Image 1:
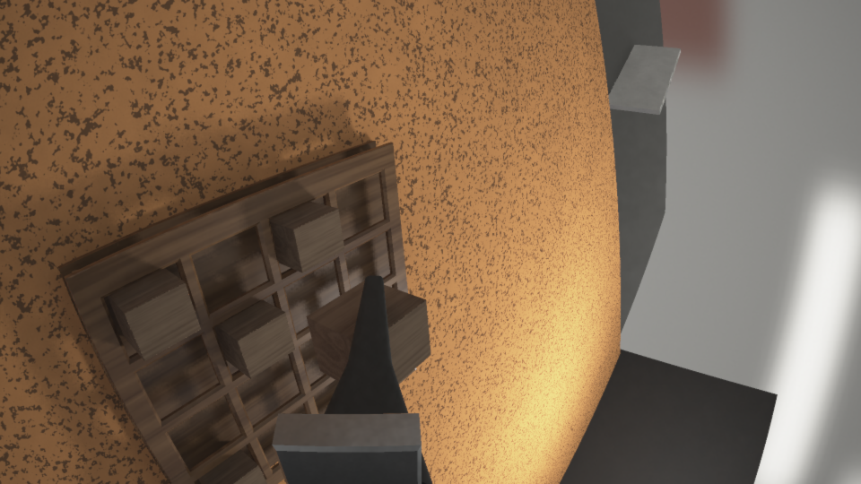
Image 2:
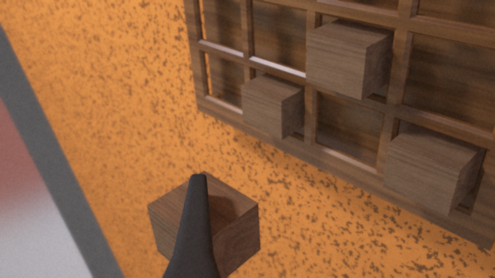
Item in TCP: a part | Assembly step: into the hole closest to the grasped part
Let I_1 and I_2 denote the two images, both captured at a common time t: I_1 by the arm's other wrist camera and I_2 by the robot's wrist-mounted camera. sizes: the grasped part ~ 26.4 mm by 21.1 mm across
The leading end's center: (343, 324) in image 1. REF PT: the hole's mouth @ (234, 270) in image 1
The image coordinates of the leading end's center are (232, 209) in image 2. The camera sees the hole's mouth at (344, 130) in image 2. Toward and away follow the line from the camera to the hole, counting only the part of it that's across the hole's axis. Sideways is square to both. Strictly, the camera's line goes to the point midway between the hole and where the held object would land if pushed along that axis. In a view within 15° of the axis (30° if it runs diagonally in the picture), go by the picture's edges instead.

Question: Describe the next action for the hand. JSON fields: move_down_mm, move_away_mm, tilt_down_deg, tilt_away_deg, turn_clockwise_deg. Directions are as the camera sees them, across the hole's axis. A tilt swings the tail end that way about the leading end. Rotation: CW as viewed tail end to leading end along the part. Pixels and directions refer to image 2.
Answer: {"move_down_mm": 0.1, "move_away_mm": 0.0, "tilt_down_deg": 0, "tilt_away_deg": 0, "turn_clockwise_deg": 0}

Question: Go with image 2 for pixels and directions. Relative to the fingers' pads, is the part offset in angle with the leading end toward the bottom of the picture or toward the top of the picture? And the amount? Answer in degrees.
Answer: 6° up

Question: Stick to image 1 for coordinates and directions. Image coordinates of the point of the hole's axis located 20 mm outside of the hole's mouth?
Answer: (260, 283)

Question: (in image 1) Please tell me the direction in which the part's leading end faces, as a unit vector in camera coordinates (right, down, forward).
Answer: [-0.79, -0.20, 0.58]

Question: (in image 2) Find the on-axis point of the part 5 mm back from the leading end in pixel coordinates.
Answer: (221, 216)

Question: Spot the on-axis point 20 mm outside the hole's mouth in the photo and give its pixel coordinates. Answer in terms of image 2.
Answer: (316, 150)

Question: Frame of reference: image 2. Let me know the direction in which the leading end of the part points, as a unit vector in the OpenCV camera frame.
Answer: [0.70, -0.42, 0.58]

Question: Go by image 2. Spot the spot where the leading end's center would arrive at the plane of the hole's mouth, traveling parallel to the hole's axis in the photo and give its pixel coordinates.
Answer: (343, 130)

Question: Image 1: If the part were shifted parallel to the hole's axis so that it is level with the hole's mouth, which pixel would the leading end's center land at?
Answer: (234, 270)
